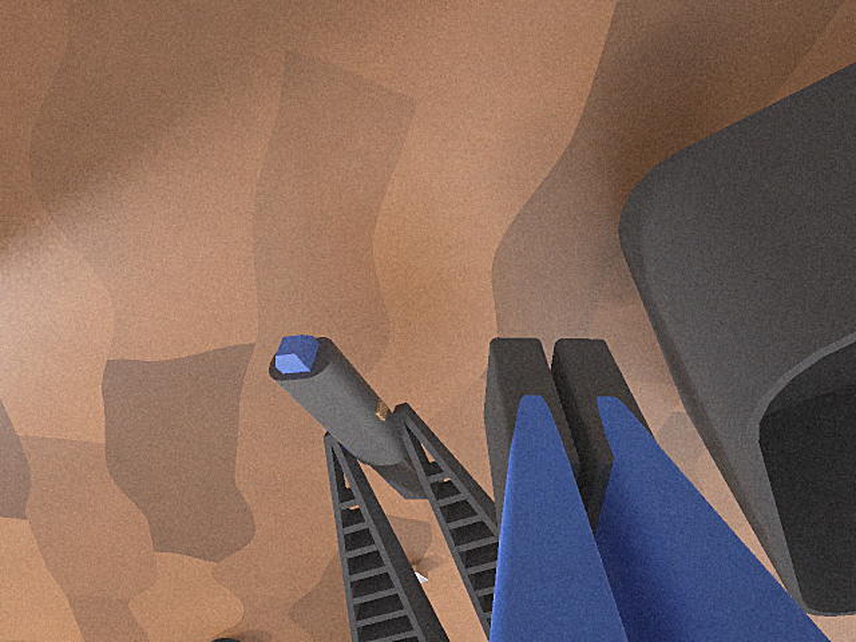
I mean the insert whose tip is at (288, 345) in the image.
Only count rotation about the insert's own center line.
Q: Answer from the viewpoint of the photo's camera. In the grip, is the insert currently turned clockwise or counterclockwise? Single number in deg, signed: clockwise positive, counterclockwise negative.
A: 17
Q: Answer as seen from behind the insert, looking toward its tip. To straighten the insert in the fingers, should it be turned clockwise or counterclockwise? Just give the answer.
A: clockwise
